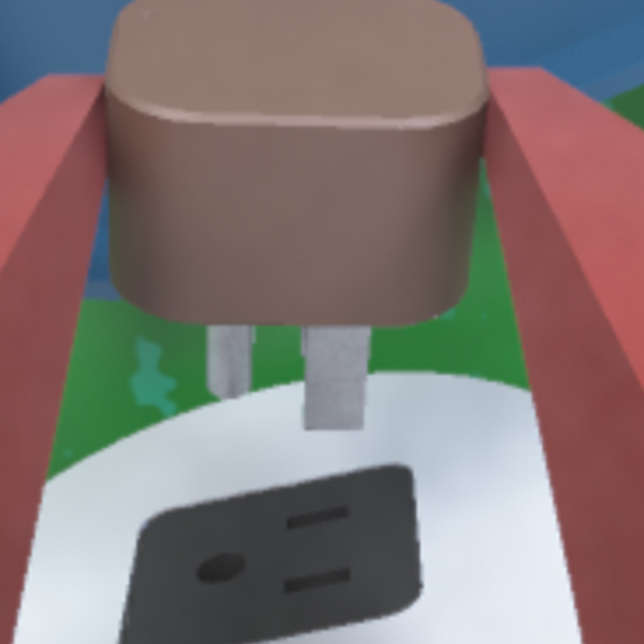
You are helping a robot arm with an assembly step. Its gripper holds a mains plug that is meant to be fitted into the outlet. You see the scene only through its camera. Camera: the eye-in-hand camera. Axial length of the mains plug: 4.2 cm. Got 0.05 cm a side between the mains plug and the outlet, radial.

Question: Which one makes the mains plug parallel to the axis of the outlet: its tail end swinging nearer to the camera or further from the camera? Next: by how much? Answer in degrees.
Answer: 13 deg further
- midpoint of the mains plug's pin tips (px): (283, 389)
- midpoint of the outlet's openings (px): (272, 557)
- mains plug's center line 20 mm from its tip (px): (290, 234)
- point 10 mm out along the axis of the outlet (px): (250, 481)
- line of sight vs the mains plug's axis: 52 deg
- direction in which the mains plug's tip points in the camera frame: [-0.07, 0.86, 0.50]
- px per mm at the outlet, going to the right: 9.0
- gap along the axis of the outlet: 20.1 mm
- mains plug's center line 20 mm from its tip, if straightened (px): (238, 223)
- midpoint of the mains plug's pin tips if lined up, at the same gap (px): (228, 402)
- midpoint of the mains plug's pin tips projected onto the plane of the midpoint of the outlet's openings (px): (325, 544)
